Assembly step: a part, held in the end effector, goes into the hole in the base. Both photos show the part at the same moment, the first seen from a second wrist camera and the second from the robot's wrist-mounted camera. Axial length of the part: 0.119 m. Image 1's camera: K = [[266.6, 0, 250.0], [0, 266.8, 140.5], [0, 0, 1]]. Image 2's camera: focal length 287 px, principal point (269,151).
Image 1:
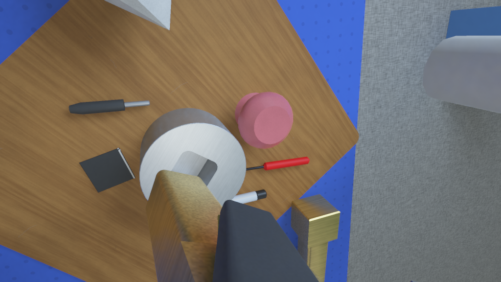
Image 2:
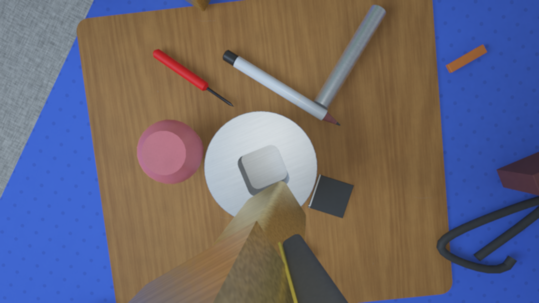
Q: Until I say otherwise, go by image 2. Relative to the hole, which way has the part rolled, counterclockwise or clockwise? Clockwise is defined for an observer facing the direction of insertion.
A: Counterclockwise

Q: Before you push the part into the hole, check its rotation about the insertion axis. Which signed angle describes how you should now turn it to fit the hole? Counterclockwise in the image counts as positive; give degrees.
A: -10°

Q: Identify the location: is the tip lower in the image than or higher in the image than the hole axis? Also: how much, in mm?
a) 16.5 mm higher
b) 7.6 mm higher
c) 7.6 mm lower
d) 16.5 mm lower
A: d

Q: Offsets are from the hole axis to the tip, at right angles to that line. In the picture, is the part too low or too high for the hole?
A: It's too low in the picture.

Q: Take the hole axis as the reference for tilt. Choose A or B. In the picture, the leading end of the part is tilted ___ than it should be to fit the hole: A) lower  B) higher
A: B

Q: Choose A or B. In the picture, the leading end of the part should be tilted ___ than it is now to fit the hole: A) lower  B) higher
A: A

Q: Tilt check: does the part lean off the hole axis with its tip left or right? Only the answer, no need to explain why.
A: Right

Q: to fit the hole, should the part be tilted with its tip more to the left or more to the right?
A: left

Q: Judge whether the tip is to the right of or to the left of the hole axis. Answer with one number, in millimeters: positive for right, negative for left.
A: 7.7

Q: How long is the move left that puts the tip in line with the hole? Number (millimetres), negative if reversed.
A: 7.7
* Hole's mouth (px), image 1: (192,173)
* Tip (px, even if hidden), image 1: (174,194)
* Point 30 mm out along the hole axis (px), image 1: (200,195)
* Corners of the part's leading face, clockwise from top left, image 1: (159,170), (200,178), (188,216), (146,210)
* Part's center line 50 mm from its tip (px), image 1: (195,242)
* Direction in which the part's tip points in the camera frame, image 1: [-0.42, -0.21, 0.88]
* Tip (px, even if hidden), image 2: (275,209)
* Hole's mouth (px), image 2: (263,170)
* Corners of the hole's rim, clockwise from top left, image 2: (234,158), (275,142), (292,182), (251,199)
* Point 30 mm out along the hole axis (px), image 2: (262,177)
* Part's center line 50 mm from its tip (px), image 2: (259,252)
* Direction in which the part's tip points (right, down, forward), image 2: [0.14, -0.12, 0.98]
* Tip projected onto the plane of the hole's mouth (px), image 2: (274,194)
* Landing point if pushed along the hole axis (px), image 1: (169,165)
